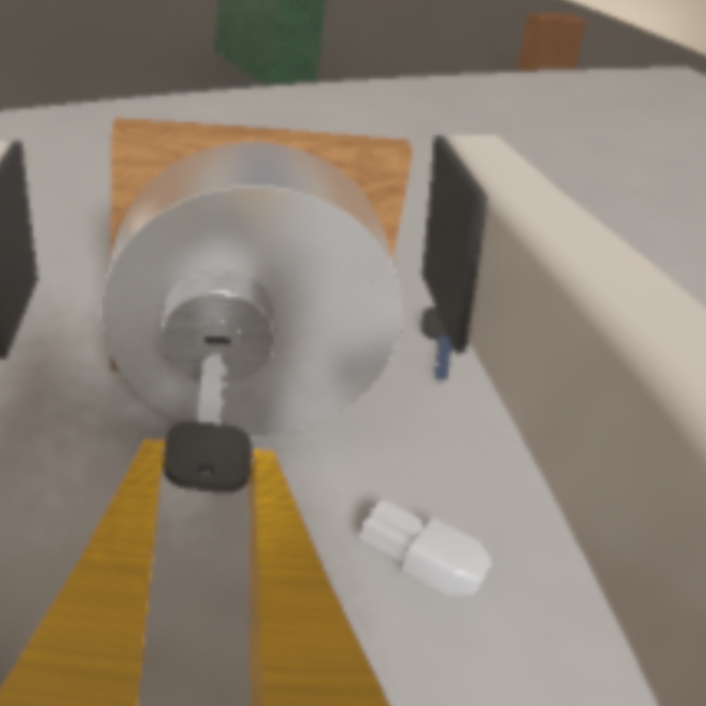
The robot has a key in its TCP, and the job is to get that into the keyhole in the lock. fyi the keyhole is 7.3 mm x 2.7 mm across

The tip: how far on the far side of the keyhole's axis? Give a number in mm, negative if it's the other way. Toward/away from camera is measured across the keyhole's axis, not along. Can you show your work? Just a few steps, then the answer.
Tip at (216,357), keyhole at (217,340)
Gap along the axis ≈ 5.9 mm
Pushed straight in, it lands at (216,344)
Its miss has a component of 4.1 px further from the camera
Scale that way ≈ 2.92 px/mm
Offset = 4.1 / 2.92 = 1.4 mm
Final answer: 1.4
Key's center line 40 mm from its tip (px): (207,460)
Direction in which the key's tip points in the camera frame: [0.05, -0.47, 0.88]
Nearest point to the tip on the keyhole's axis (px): (217,353)
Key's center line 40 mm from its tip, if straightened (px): (212,460)
